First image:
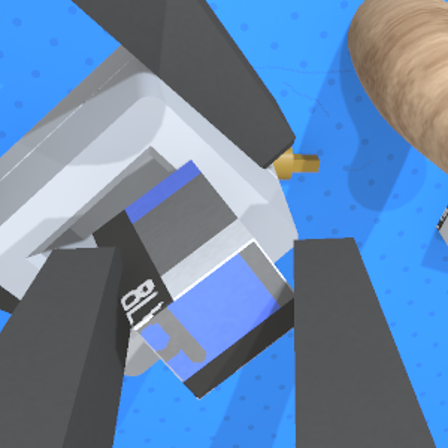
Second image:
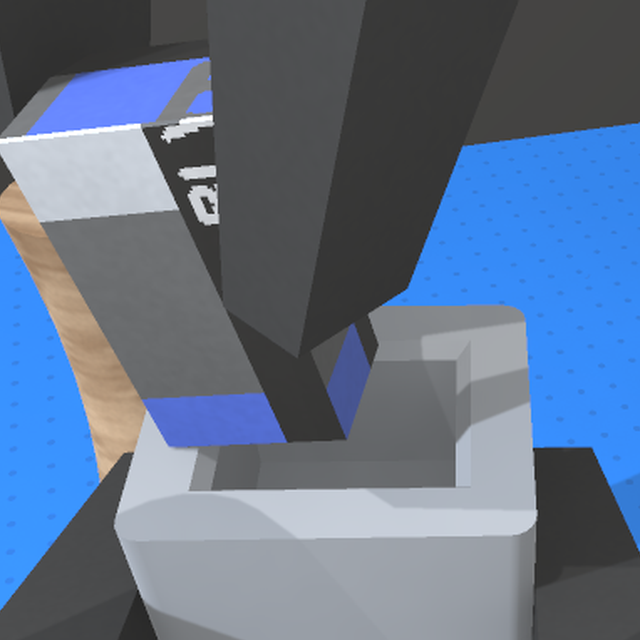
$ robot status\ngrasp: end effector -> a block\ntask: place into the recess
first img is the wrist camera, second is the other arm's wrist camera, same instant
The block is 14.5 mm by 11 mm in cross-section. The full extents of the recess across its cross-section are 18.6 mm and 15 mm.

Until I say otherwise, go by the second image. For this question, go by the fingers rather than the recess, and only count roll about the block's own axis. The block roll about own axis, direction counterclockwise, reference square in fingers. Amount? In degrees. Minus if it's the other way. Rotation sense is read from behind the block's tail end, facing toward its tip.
30.1
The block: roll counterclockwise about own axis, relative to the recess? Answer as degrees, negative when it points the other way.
-9.4
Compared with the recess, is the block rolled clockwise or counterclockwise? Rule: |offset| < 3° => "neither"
clockwise
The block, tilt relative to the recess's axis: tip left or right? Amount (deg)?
right, 10.7°
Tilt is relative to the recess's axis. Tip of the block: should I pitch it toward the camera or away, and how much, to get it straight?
Away, 3.5°
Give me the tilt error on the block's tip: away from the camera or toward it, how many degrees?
Toward the camera, 3.5°
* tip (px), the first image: (169,229)
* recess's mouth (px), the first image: (140,247)
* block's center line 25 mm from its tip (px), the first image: (223,317)
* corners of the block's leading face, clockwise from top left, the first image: (91,233), (190,159), (241,226), (148,296)
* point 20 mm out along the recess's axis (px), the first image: (148,339)
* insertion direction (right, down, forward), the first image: [-0.24, -0.55, 0.80]
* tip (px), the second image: (277,396)
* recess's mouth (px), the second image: (339,410)
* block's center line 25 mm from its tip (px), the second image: (142,100)
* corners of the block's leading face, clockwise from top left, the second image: (214,356), (379,346), (347,441), (169,449)
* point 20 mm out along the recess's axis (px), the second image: (307,189)
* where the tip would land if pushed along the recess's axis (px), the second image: (280,411)
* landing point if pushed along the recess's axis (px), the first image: (168,223)
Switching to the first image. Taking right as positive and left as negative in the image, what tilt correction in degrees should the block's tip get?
9.3°
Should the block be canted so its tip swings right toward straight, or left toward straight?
Right
